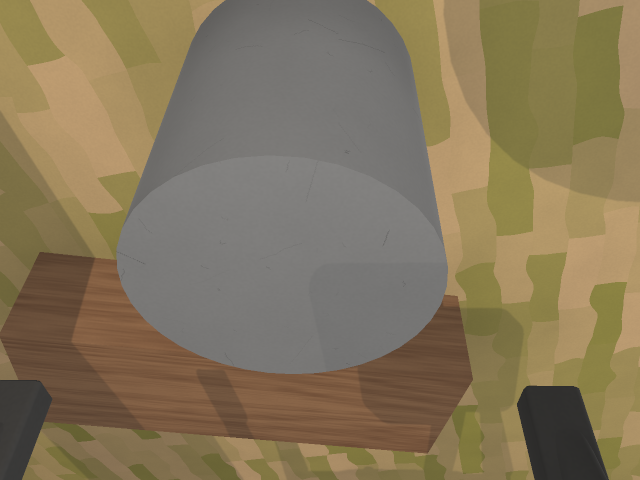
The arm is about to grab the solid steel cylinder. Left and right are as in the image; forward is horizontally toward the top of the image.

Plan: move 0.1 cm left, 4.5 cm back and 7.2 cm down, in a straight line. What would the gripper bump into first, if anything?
Nothing

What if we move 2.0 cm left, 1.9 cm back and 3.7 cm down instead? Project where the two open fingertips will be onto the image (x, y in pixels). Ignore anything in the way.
[46, 298] and [390, 300]

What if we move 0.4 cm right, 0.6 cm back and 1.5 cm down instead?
[102, 343] and [517, 347]

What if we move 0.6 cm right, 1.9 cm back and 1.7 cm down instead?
[127, 367] and [509, 371]

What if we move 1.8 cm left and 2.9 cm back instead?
[11, 455] and [404, 460]

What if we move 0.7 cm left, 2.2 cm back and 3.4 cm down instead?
[94, 314] and [440, 317]
